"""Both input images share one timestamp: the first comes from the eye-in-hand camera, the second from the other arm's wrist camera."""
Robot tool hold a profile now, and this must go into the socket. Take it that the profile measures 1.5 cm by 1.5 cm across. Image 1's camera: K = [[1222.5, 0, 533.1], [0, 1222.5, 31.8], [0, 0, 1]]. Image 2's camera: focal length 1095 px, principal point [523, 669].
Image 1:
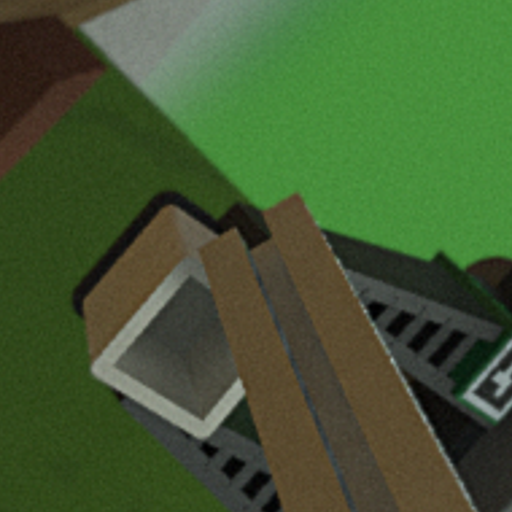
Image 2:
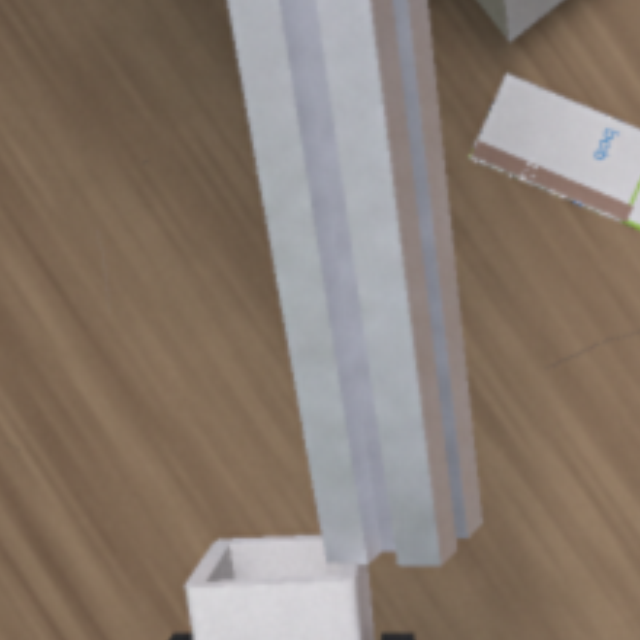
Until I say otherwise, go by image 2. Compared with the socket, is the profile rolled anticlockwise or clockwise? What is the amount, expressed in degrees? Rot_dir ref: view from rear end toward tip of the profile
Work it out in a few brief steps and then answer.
Across its tip, its midline runs from [352, 540] to [462, 543]
Matched to the socket, that would run from [347, 548] to [466, 536]
So it's rolled about 21° clockwise
=> 21° clockwise
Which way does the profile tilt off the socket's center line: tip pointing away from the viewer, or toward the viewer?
away
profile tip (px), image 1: [274, 261]
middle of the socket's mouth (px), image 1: [196, 349]
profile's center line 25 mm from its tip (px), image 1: [315, 355]
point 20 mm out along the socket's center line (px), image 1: [219, 421]
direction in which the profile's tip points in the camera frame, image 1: [-0.38, -0.28, 0.88]
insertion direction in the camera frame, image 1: [-0.39, -0.20, 0.90]
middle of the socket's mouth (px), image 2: [280, 558]
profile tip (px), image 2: [406, 542]
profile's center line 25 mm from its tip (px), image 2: [378, 337]
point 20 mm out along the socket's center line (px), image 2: [260, 396]
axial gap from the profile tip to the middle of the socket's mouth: 1.3 mm
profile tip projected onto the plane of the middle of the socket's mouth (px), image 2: [407, 552]
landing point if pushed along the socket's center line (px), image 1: [272, 257]
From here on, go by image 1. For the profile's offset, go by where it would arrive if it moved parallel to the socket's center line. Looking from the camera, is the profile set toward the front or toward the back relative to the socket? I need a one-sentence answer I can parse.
It is set toward the front.
